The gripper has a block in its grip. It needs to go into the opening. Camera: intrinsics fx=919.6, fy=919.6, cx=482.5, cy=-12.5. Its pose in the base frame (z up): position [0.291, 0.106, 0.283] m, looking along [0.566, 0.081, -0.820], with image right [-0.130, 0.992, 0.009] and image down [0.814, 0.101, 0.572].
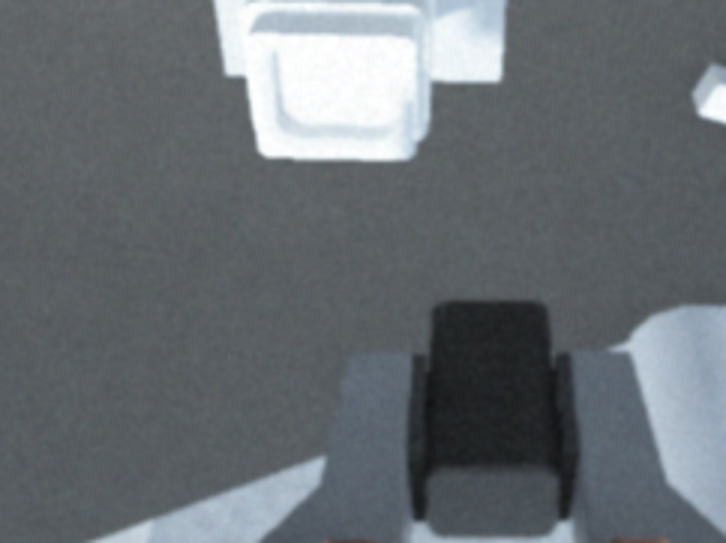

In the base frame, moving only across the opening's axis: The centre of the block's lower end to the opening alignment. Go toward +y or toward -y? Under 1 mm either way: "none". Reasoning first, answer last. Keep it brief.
Move to the right ≈ -27.3 mm, along [-0.03, 1.00, 0.00]
Move further from the camera ≈ -19.7 mm, along [1.00, 0.03, 0.00]
y: -27.3 × 1.0 + -19.7 × 0.03 = -27.9 mm
=> -y

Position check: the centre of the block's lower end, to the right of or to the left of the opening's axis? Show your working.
Leading end at [489, 334], opening at [333, 100]
Gap along the axis ≈ 28.7 mm
Pushed straight in, it lands at [487, 192]
Its miss has a component of 159.6 px to the right
Scale that way ≈ 5.85 px/mm
Offset = 159.6 / 5.85 = 27.3 mm
=> Right

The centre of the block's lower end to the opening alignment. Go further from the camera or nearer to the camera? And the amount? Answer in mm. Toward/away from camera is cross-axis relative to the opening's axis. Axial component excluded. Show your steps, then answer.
Leading end at [489, 334], opening at [333, 100]
Gap along the axis ≈ 28.7 mm
Pushed straight in, it lands at [487, 192]
Its miss has a component of 82.8 px further from the camera
Scale that way ≈ 4.21 px/mm
Offset = 82.8 / 4.21 = 19.7 mm
=> Nearer, 19.7 mm

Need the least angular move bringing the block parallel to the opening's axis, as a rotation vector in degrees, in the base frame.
[0, 0, 0]

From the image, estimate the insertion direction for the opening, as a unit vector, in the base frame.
[0.00, 0.00, -1.00]

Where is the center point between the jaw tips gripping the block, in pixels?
[490, 389]

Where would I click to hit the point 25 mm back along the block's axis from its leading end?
[492, 503]

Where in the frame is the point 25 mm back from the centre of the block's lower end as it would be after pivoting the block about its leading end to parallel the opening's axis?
[492, 503]
